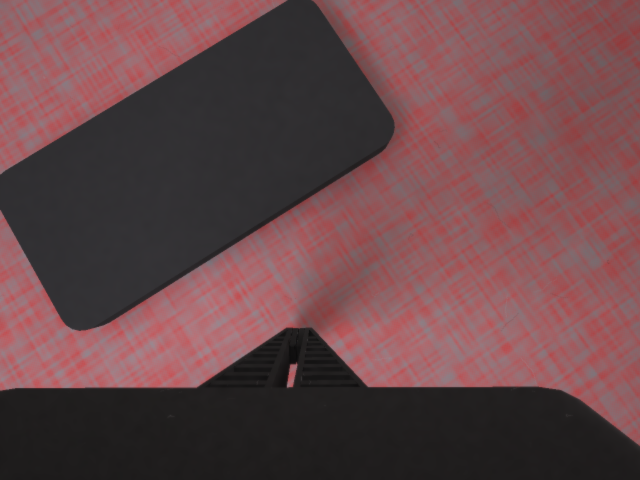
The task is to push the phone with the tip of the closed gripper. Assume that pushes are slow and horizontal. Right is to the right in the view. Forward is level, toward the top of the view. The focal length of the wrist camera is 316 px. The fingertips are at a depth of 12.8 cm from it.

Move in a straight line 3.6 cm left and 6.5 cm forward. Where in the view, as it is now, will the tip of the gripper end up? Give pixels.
(213, 178)

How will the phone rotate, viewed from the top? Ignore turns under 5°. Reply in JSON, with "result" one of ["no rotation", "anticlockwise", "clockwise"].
{"result": "no rotation"}
